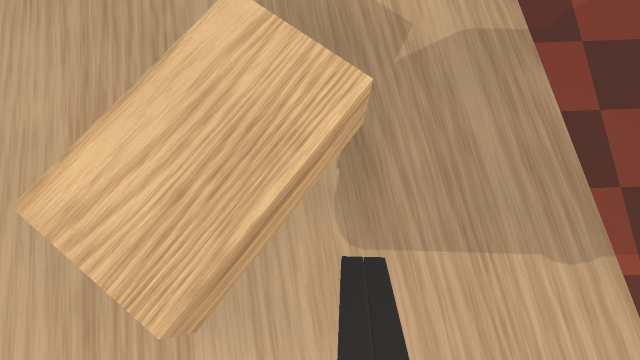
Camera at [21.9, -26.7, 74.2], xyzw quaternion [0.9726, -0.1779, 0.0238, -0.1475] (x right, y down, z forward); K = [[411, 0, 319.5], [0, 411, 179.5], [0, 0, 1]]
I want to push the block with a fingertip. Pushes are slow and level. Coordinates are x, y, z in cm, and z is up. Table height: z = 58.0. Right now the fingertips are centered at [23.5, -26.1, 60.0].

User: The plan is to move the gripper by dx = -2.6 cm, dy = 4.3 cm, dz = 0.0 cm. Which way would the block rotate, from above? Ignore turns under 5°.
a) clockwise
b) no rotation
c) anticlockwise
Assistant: b
